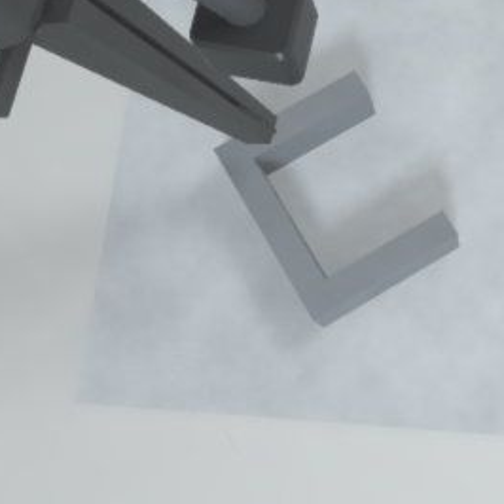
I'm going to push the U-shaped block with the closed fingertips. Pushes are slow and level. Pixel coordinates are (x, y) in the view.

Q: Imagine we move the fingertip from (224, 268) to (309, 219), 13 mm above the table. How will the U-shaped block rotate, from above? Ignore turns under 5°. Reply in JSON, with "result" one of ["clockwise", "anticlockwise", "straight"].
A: {"result": "straight"}

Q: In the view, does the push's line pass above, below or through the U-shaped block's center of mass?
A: Through it

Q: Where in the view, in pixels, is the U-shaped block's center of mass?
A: (321, 209)
